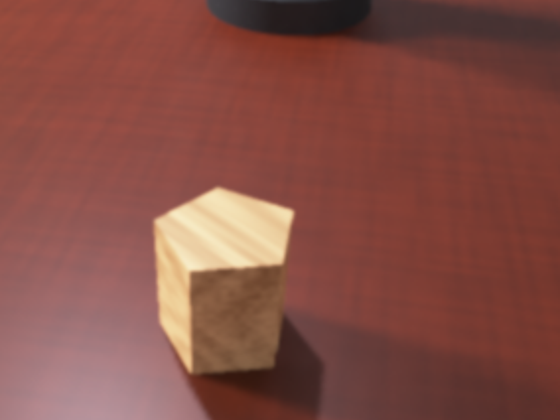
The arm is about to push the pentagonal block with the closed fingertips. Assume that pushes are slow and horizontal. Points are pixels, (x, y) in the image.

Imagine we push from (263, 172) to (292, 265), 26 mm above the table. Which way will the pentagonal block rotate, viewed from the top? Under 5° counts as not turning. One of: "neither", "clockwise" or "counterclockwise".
clockwise

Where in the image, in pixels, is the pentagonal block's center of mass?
(226, 283)

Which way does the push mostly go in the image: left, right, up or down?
down
